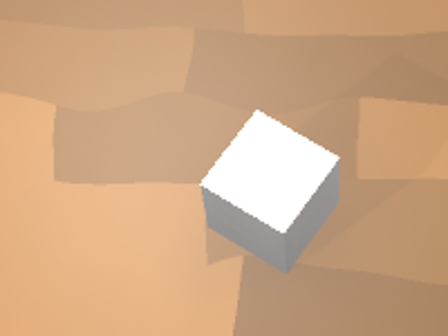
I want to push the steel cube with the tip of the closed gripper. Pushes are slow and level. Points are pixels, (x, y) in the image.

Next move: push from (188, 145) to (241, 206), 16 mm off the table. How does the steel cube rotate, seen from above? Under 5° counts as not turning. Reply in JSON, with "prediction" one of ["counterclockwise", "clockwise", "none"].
{"prediction": "counterclockwise"}
